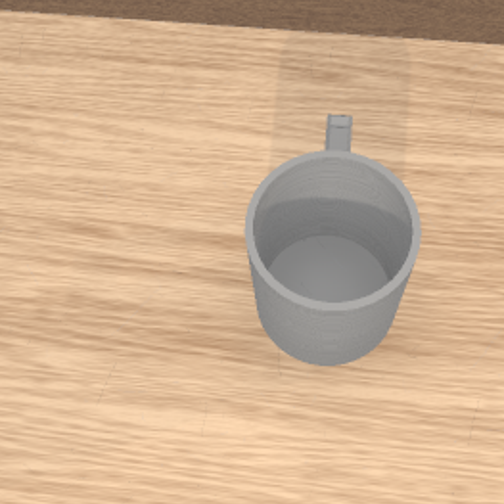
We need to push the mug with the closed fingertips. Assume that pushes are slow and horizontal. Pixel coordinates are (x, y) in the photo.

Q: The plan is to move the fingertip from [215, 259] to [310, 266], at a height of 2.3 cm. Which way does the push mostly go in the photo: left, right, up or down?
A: right

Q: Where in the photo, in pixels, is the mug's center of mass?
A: [329, 258]

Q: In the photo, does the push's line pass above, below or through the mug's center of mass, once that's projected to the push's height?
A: Through it

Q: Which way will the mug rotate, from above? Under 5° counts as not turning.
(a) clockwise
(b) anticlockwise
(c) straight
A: c
